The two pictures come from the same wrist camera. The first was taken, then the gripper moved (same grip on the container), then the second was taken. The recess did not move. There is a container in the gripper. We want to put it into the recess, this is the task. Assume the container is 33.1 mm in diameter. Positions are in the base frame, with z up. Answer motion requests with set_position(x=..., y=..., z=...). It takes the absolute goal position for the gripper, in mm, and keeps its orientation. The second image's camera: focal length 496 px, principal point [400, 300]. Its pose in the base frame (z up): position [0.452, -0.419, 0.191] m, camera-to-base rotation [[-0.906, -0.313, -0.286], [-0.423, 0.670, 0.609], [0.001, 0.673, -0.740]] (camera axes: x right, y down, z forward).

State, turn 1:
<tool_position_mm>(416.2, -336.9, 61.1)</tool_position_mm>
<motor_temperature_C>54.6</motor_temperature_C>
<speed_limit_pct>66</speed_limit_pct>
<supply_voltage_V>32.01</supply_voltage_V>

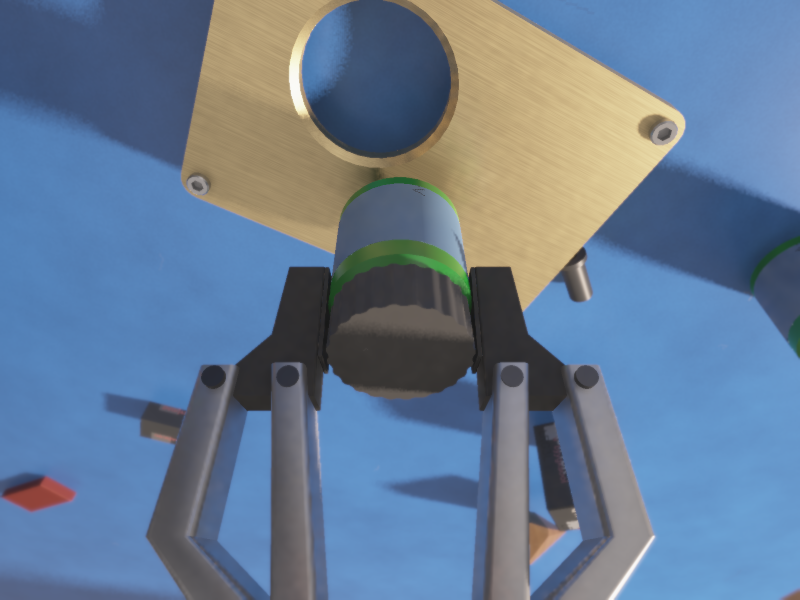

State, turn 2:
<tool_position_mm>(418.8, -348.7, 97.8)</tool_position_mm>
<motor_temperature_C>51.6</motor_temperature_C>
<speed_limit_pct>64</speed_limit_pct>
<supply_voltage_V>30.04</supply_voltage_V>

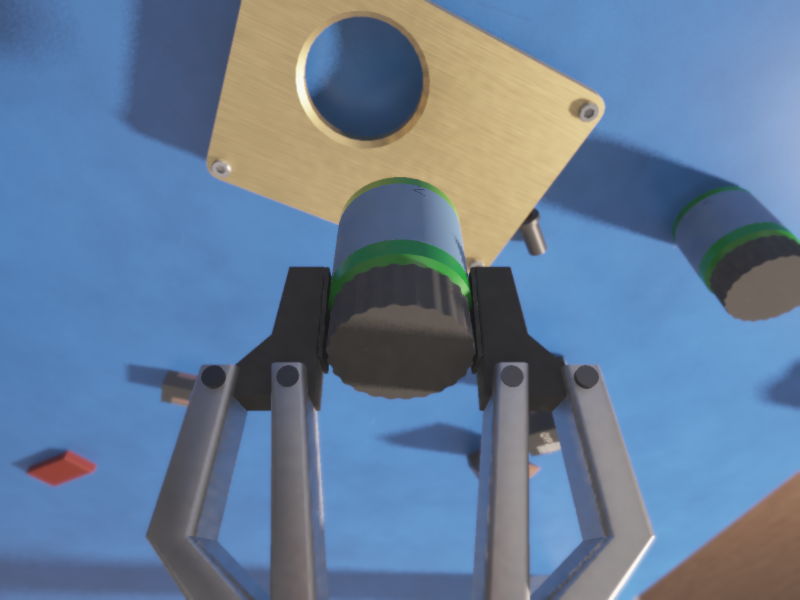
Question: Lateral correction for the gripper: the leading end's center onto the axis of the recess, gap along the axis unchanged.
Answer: set_position(x=438.2, y=-363.3, z=97.8)

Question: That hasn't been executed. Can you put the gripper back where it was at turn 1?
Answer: set_position(x=416.2, y=-336.9, z=61.1)

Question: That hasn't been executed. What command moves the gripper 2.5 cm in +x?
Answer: set_position(x=443.8, y=-348.7, z=97.8)

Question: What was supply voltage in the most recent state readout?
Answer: 30.04 V
